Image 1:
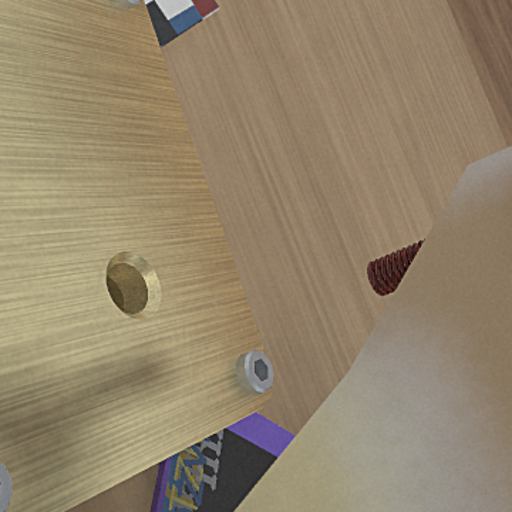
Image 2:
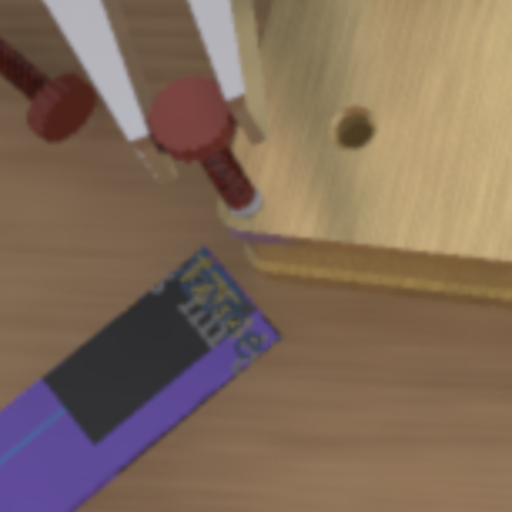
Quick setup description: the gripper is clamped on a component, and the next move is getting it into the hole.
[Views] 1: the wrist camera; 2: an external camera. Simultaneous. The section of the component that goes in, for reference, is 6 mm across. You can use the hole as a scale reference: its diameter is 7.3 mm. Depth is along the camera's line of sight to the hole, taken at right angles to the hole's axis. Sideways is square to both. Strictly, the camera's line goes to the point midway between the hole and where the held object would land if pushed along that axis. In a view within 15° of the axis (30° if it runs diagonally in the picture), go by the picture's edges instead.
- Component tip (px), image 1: [376, 279]
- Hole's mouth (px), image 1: [134, 285]
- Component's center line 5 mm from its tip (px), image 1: [403, 267]
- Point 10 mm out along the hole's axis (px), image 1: [195, 258]
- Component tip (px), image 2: [239, 195]
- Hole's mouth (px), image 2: [352, 128]
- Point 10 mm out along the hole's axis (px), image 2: [340, 106]
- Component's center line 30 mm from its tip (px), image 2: [196, 124]
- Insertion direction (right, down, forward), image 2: [0.10, 0.51, 0.86]
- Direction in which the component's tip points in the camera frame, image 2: [0.09, 0.51, 0.85]
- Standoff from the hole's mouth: 21.7 mm
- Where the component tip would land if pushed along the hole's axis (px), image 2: [269, 241]
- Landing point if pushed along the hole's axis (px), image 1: [261, 325]
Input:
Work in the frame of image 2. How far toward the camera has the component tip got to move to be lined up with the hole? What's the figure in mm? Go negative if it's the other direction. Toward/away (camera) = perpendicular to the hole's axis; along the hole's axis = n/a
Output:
-11.9
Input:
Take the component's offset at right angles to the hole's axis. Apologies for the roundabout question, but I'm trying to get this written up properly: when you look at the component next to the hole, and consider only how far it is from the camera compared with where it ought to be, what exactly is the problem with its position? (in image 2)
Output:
It's too close to the camera
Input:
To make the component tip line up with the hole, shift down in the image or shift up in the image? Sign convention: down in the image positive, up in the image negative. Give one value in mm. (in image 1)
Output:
-12.8
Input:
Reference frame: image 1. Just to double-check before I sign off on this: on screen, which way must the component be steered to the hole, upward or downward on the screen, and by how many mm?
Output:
Upward, 12.8 mm
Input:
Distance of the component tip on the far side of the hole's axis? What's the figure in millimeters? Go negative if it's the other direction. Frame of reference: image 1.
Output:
23.7
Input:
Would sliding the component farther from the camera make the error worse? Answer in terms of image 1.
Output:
Yes
